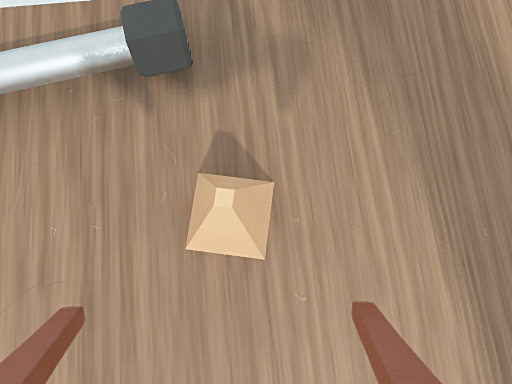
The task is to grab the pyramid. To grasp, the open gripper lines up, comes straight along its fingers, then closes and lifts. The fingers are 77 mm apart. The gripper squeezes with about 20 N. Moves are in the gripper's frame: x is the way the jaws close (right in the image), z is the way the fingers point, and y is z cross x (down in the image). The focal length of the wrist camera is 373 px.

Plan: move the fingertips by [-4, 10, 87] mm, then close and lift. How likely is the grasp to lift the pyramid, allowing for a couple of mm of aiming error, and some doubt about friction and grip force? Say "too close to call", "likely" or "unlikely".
unlikely
